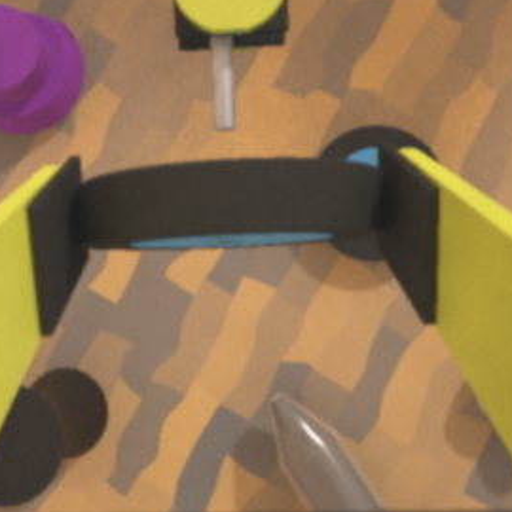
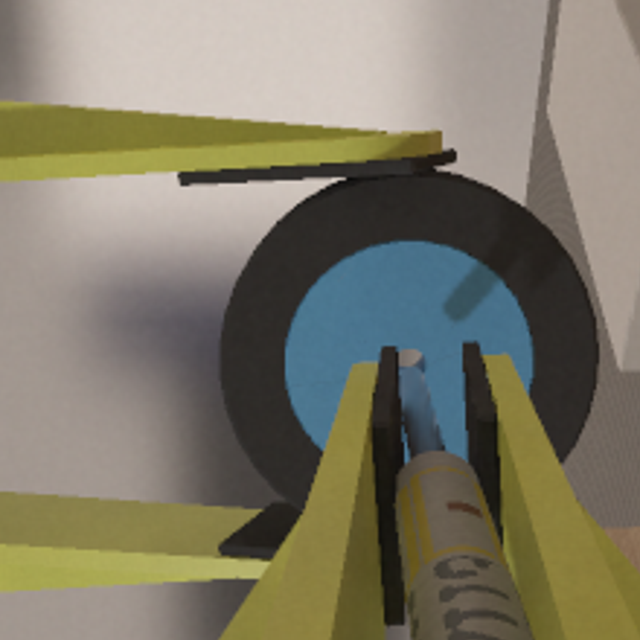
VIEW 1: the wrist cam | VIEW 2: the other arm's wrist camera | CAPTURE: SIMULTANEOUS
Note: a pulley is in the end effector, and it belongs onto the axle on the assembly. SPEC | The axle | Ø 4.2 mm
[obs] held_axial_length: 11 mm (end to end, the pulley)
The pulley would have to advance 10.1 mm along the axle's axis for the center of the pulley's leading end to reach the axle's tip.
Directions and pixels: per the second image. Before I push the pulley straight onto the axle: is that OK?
Yes. It's lined up and straight, so slide it straight on.
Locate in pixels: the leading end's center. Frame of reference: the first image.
[227, 181]
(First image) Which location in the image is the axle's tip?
[225, 129]
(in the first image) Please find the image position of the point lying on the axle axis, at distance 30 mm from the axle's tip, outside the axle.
[232, 287]
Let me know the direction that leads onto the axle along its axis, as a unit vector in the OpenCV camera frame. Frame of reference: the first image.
[-0.03, -0.99, 0.12]
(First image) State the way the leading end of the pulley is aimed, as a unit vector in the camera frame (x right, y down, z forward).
[-0.04, -0.99, 0.12]
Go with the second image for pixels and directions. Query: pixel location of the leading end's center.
[409, 365]
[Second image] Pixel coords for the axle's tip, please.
[410, 380]
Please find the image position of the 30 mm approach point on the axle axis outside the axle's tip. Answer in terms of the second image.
[401, 340]
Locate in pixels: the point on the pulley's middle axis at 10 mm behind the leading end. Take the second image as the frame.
[406, 352]
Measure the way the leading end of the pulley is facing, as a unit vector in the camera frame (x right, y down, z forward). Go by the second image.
[0.00, 0.26, -0.97]
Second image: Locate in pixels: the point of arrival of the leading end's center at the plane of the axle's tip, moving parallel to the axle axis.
[412, 380]
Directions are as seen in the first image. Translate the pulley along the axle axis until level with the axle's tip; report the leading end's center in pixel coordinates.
[225, 129]
